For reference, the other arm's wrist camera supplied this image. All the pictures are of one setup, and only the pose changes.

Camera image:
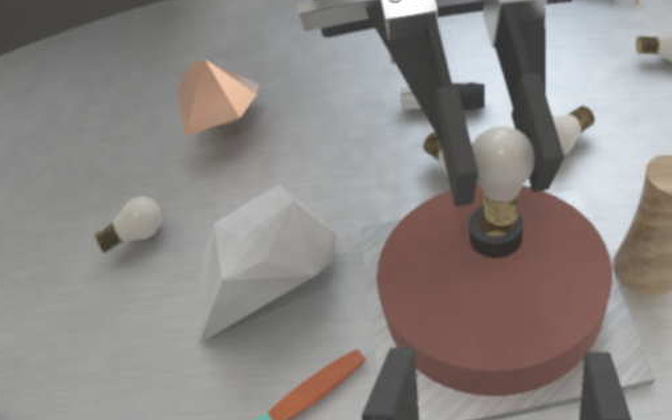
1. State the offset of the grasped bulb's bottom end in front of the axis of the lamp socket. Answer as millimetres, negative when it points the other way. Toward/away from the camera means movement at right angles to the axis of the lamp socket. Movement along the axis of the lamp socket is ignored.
5.9

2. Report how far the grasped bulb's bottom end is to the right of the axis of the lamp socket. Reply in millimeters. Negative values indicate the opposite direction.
2.0

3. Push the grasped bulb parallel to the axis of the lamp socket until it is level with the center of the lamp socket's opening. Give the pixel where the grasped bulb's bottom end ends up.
[501, 234]

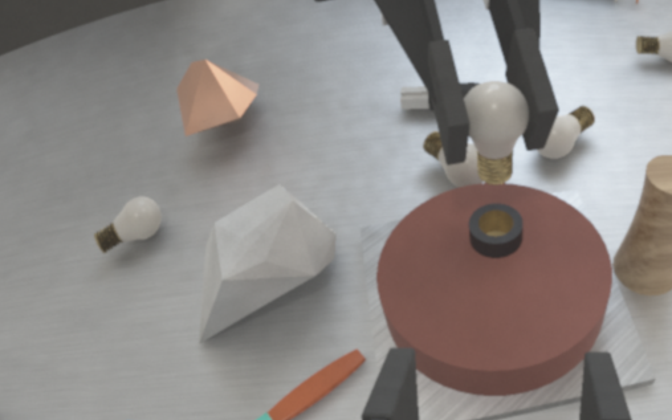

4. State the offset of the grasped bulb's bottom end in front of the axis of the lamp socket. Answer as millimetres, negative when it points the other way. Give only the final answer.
0.0

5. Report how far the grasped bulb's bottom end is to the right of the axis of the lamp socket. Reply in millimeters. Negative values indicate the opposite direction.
0.0

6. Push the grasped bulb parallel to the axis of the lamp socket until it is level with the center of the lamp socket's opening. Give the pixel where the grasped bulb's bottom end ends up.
[495, 222]

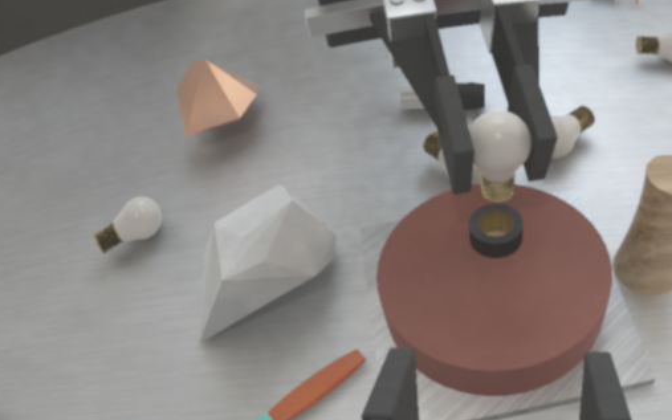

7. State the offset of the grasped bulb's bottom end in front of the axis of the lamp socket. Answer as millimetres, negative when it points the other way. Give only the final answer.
-4.2

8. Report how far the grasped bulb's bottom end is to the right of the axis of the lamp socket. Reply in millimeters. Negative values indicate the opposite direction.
0.7

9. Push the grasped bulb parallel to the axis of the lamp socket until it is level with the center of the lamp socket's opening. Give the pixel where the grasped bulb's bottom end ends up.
[497, 214]

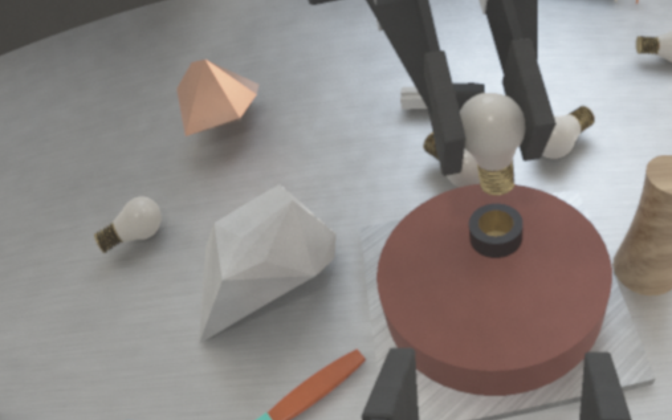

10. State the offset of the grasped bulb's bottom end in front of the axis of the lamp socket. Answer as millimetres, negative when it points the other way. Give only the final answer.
2.9

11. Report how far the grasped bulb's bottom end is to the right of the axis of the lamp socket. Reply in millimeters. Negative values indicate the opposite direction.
0.8

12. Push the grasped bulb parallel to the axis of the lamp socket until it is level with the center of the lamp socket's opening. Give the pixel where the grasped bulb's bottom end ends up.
[498, 228]

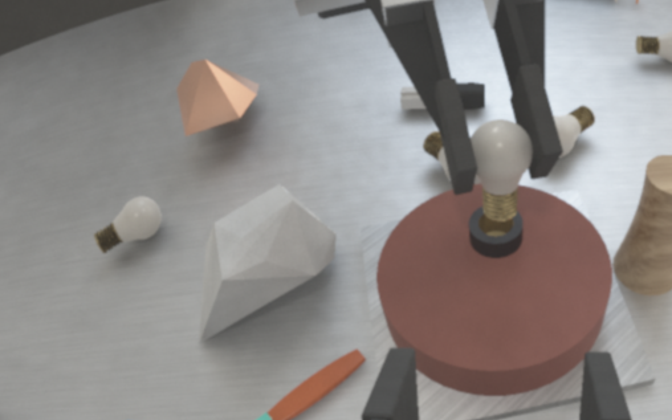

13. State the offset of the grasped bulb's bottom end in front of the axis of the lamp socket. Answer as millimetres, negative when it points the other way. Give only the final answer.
4.3

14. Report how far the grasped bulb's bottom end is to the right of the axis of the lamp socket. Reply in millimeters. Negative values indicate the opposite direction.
1.6

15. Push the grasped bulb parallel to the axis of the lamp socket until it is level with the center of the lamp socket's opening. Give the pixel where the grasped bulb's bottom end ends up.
[500, 231]

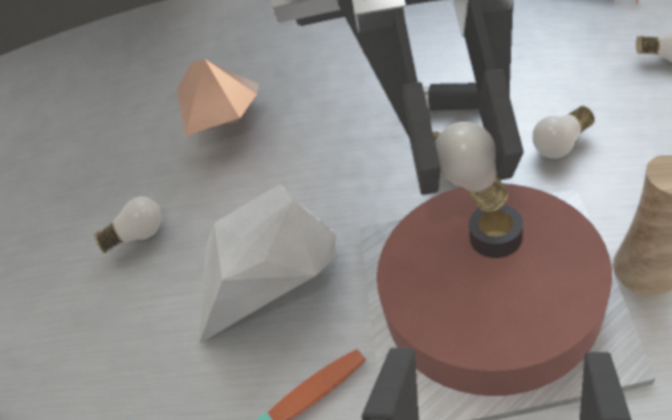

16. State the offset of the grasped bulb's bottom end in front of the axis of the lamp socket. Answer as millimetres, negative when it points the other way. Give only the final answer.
-3.9

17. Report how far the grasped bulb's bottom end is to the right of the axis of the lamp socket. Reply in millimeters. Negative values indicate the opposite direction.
-0.9

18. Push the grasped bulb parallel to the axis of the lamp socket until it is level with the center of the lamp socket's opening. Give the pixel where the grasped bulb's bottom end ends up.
[493, 215]

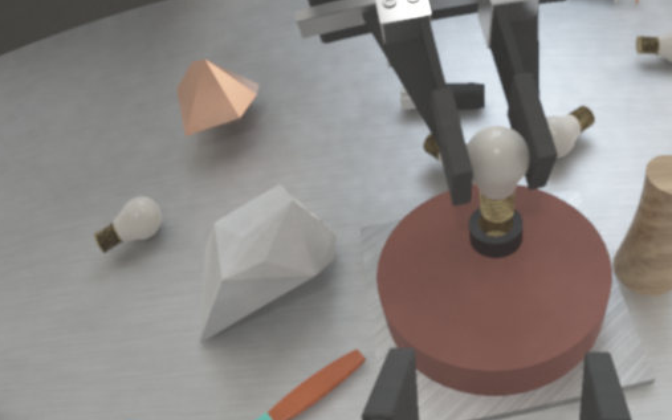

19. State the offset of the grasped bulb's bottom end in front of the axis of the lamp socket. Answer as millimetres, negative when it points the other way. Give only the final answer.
2.7

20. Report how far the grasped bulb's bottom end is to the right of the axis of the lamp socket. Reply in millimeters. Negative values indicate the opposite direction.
0.6

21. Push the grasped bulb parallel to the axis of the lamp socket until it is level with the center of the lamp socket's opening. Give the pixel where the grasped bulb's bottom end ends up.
[497, 228]

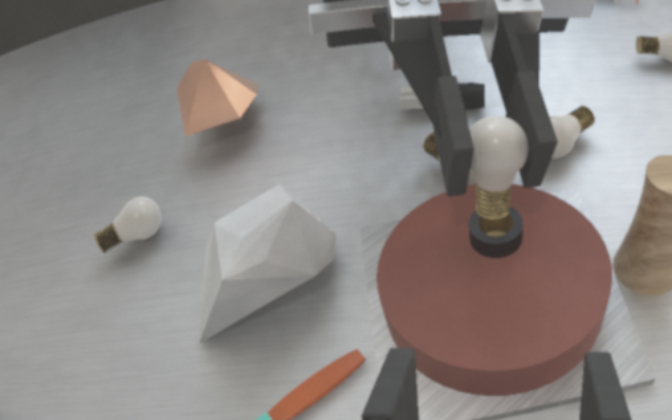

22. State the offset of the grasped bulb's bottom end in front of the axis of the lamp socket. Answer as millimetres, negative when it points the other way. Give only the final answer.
3.8

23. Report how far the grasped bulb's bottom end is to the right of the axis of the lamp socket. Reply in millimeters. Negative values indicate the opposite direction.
-1.1

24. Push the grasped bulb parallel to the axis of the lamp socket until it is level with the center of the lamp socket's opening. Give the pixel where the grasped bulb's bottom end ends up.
[493, 230]
